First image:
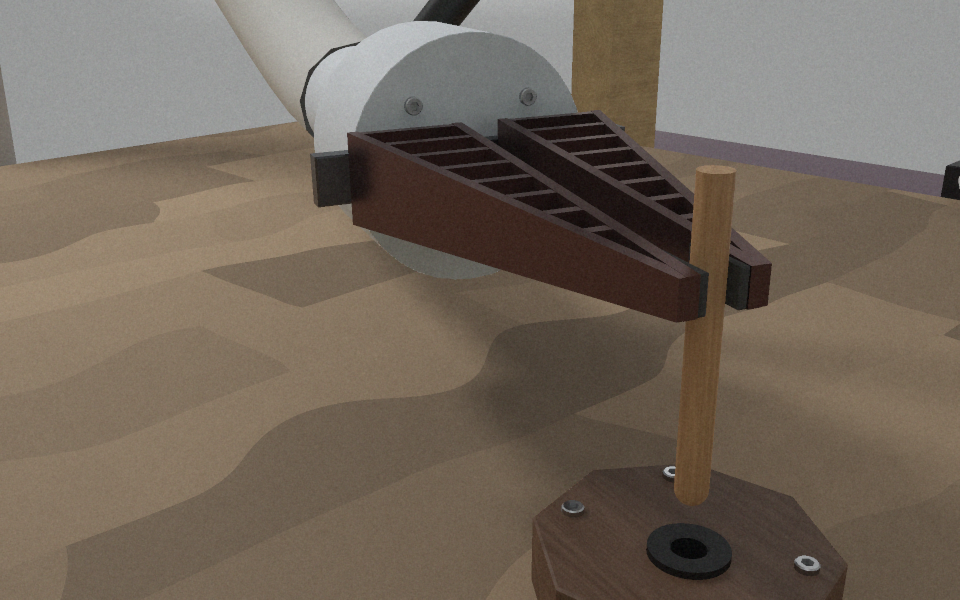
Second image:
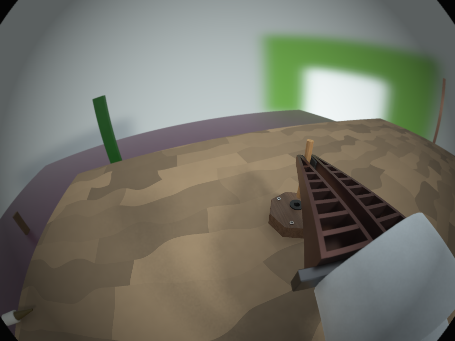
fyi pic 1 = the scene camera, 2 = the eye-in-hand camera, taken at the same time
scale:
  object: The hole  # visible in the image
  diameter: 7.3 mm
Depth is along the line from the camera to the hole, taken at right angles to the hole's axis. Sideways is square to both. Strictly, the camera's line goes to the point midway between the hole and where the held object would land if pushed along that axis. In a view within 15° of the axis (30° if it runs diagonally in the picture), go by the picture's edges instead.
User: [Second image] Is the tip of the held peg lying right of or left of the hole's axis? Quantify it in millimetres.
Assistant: Right, 0.4 mm

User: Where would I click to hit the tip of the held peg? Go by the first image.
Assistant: (690, 502)

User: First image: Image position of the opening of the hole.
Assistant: (689, 546)

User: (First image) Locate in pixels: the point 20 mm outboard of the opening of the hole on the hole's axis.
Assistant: (697, 459)

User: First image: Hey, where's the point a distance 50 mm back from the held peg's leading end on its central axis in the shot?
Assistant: (708, 262)

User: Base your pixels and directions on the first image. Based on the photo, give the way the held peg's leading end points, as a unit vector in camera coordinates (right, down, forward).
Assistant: [0.02, 0.93, 0.36]

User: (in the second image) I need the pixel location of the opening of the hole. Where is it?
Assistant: (296, 204)

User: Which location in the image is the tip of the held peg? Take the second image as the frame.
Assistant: (298, 197)

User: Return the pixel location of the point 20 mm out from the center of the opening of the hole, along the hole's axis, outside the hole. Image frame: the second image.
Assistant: (300, 190)

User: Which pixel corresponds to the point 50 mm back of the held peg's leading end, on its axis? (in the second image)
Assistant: (307, 157)

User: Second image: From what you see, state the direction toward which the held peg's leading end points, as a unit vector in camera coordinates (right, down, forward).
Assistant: [0.05, 0.86, 0.51]

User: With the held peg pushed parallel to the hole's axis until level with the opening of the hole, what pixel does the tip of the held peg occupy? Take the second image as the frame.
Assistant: (297, 204)

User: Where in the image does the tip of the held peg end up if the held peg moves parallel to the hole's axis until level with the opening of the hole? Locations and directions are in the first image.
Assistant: (686, 545)
